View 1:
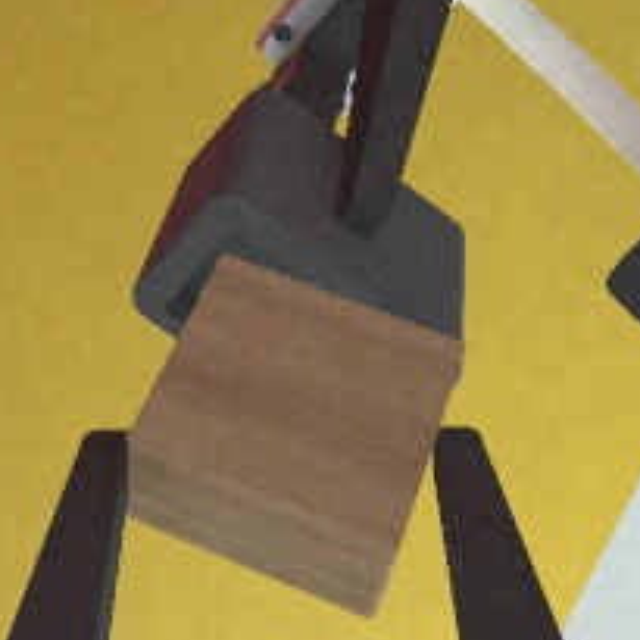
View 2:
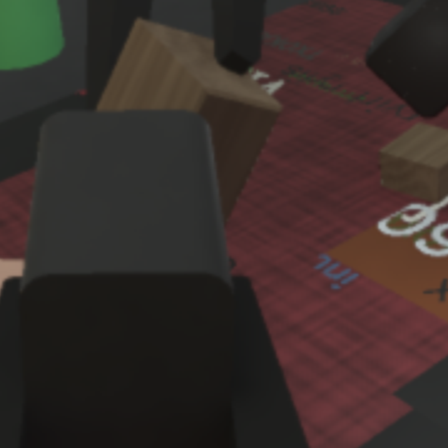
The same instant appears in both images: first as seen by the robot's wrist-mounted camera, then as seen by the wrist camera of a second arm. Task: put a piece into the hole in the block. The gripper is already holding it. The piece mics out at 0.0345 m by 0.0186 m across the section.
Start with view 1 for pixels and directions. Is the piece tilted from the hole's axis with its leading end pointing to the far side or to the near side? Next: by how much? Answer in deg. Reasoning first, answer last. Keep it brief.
Leading end at (335, 333)
30 mm back along its center line: (256, 521)
If it were straight, that would be at (309, 479)
The difference has a component of 65.6 px to the far side
At about 6.56 px/mm, that's 65.6 / 6.56 = 10.0 mm
Its back end leans asin(10.0 / 30) = 19° that way, so its leading end points to the near side
Answer: 19 deg to the near side
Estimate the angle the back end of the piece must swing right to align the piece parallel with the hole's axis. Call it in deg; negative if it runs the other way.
10
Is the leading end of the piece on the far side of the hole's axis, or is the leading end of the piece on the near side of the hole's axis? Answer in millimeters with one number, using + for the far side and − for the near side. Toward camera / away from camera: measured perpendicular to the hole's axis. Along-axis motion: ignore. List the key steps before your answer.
View 1: leading end at (335, 333), hole at (288, 335)
View 2: leading end at (207, 180), hole at (123, 236)
Let g be the gap along the axis, d the offset away from view 1's camera, and s the offset to the right in view 1
s ≈ 6.6 mm
In view 1 it looks -1.8 mm out along the axis: 0.58 g + 0.82 d - 0.02 s = -1.8
In view 2 it looks 15.5 mm across the axis (right is positive): -0.89 d + 0.46 s = 15.5
Solving: g = 16.9 mm, d = -14.0 mm
Answer: -14.0
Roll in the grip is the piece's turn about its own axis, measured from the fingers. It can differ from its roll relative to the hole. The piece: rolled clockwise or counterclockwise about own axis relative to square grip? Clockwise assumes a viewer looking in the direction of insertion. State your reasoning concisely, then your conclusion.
Across its leading end, its midline runs from (225, 292) to (449, 376)
Square in the fingers, that would run from (225, 300) to (450, 368)
So it's rolled about 7° clockwise
Answer: Clockwise
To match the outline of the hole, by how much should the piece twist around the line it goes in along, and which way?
Clockwise, 26°.
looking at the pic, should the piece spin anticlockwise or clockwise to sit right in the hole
clockwise
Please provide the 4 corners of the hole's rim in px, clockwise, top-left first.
(233, 228), (417, 362), (340, 437), (162, 309)
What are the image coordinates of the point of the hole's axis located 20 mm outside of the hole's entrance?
(269, 417)
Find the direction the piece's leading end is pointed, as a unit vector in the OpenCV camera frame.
[0.36, -0.61, 0.70]
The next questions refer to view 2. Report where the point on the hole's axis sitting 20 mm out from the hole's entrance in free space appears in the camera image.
(123, 169)
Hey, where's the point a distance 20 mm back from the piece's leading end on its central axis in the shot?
(162, 127)
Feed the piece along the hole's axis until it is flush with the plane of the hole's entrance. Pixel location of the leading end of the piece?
(215, 238)
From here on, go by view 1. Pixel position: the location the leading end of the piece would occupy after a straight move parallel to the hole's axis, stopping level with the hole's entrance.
(346, 268)
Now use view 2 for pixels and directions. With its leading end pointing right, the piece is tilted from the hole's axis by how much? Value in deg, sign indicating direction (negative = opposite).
22
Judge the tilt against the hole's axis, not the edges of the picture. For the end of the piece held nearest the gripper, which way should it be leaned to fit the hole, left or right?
right
